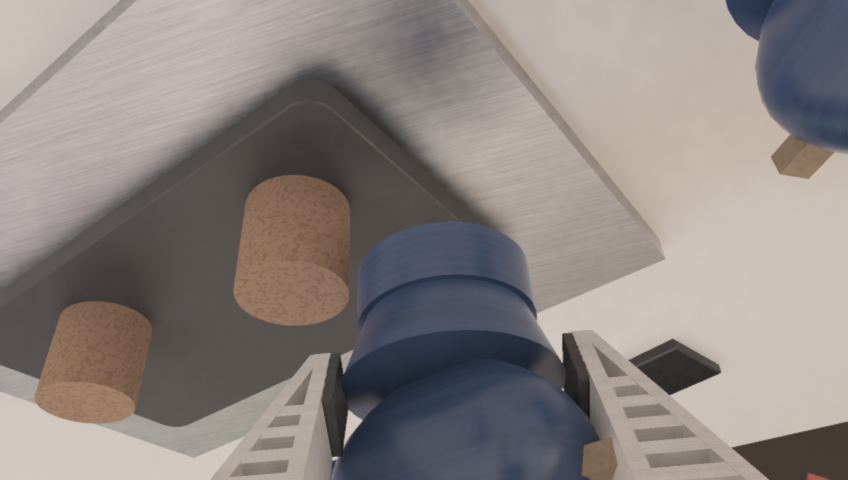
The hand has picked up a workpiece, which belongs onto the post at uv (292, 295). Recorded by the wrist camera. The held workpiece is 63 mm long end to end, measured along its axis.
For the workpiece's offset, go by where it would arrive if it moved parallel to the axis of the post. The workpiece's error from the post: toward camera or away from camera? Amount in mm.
Toward camera, 9.1 mm.

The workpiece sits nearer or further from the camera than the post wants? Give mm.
Nearer, 9.1 mm.

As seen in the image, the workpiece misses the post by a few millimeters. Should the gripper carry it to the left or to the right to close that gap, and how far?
To the left, 33.4 mm

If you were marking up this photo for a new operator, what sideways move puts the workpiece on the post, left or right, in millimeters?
Left, 33.4 mm

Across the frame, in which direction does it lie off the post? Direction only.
right
